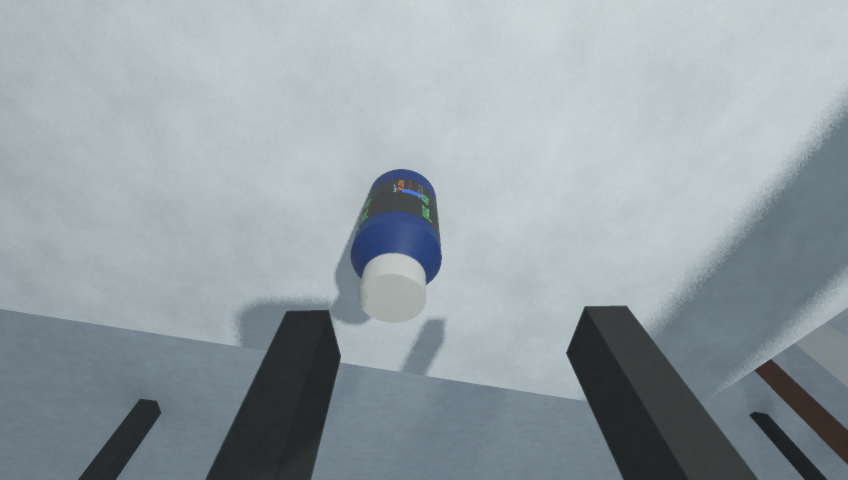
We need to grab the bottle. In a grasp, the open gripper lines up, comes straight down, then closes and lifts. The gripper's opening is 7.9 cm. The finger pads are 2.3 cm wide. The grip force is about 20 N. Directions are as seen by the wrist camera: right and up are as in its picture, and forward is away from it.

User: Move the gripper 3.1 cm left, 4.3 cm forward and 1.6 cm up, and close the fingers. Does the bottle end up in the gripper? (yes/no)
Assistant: yes

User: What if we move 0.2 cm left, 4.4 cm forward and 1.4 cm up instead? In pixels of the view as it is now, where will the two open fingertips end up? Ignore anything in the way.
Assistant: (359, 274) and (524, 271)

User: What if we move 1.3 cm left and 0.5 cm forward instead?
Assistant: (304, 326) and (529, 323)
